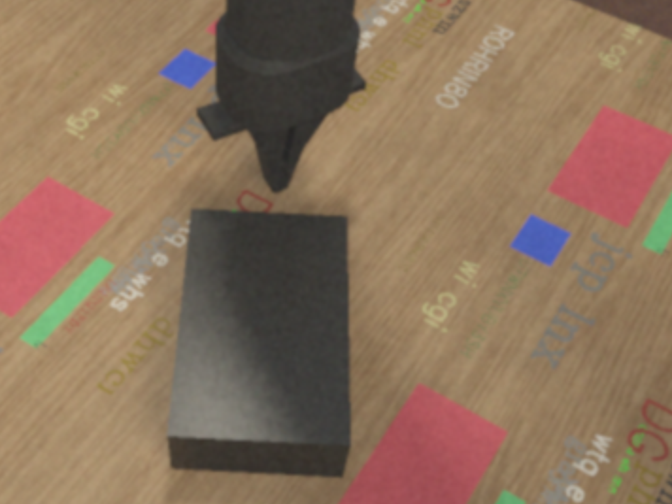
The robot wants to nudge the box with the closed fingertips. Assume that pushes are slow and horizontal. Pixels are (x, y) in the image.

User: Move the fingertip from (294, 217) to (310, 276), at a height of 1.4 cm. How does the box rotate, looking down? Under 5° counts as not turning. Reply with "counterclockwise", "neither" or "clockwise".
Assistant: clockwise
